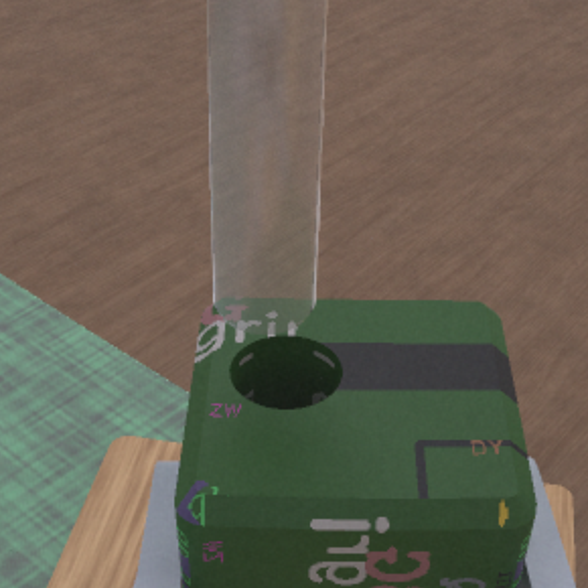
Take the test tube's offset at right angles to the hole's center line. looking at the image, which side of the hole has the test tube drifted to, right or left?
left
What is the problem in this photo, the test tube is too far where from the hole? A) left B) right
A
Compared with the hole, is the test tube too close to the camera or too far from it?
Too close
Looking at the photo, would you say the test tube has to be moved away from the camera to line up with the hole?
Yes
